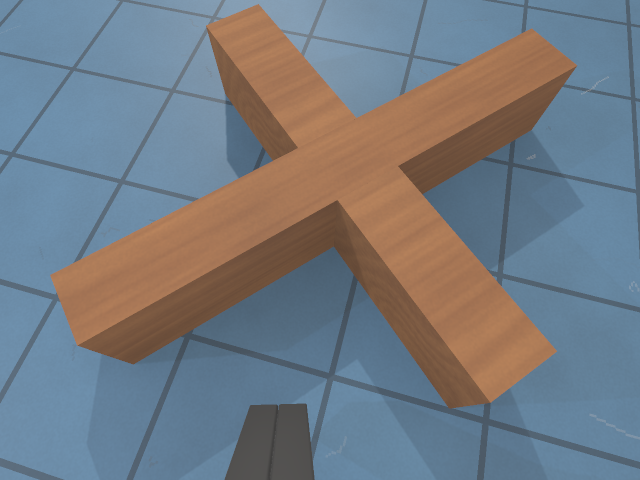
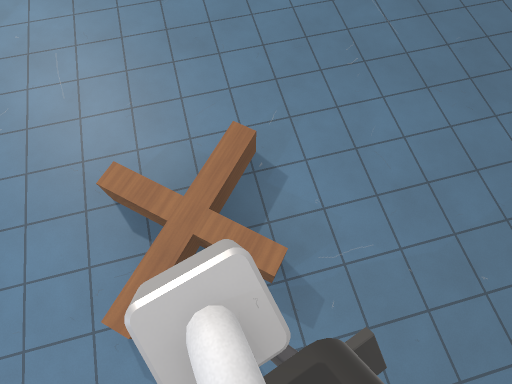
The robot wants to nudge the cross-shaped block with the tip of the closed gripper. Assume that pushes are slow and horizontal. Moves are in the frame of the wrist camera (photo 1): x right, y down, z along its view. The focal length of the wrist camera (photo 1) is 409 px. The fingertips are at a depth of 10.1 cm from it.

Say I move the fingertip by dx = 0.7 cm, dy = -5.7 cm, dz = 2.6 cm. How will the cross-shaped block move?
It slides, and turns clockwise by about 10° (seen from above).

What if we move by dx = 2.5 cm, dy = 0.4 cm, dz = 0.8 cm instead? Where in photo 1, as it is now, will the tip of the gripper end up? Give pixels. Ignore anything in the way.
(375, 422)

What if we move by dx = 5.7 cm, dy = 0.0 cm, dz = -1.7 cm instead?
(548, 459)

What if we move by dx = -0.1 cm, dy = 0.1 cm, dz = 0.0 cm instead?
(275, 425)

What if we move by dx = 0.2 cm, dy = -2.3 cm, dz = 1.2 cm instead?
(290, 320)
